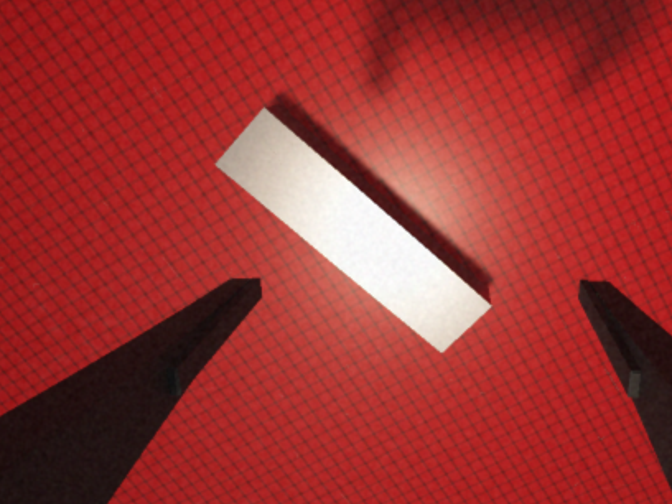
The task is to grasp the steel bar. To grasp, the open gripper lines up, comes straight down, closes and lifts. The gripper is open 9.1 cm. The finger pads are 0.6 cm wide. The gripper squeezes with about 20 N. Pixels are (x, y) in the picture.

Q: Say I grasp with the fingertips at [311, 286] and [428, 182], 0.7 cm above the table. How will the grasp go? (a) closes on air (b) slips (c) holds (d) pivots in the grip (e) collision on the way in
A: c
